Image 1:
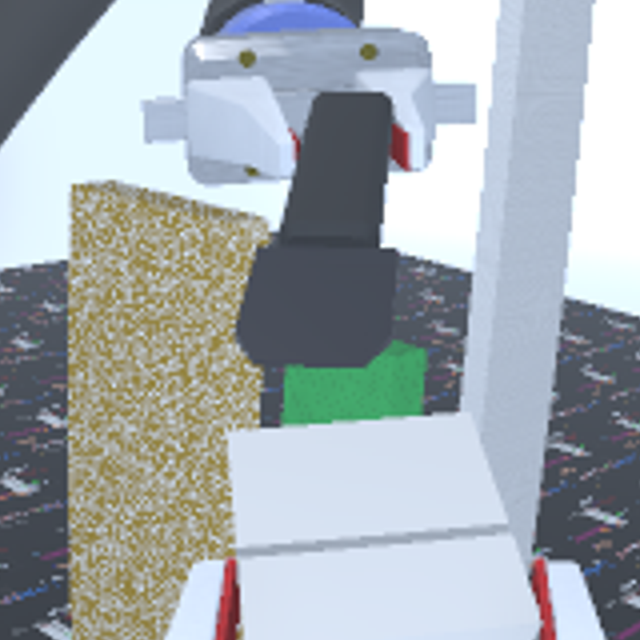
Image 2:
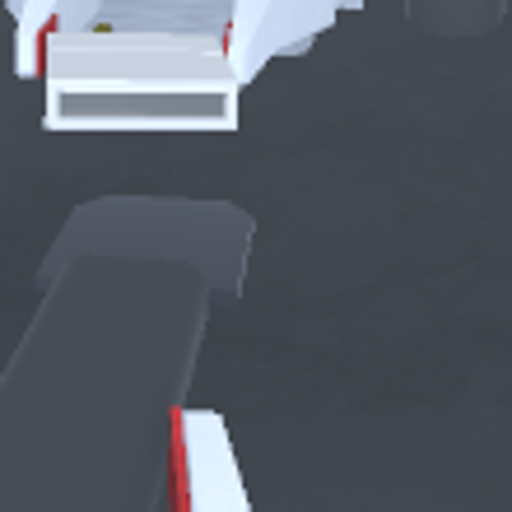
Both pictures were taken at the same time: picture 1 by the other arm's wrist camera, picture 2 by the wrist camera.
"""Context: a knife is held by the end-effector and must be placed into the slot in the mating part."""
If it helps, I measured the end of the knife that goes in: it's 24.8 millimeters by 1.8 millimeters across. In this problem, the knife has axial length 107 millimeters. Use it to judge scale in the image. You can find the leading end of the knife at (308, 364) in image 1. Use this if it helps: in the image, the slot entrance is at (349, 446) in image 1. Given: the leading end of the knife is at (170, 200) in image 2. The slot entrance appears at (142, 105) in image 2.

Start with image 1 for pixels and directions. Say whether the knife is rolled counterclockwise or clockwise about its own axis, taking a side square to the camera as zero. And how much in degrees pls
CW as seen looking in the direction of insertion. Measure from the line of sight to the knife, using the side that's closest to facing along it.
clockwise, 10°

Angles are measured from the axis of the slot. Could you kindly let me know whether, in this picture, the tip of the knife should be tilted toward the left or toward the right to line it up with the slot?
The tip should be tilted toward the right.

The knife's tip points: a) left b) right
a

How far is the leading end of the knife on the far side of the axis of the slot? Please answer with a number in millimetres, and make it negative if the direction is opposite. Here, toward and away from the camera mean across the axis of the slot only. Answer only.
6.0

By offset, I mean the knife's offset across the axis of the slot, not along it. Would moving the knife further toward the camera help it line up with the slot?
Yes

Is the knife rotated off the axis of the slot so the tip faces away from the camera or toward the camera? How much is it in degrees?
toward, 1°
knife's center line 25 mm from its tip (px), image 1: (321, 285)
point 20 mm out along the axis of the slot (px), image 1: (332, 364)
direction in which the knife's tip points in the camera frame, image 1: [-0.04, 0.56, -0.83]
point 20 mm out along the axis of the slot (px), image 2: (149, 137)
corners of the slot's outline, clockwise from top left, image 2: (57, 91), (226, 93), (225, 119), (57, 118)
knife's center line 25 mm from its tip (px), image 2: (147, 257)
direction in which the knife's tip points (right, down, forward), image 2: [0.17, -0.32, 0.93]
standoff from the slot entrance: 30.9 mm
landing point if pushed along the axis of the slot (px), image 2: (157, 144)
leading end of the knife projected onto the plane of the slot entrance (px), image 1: (330, 487)
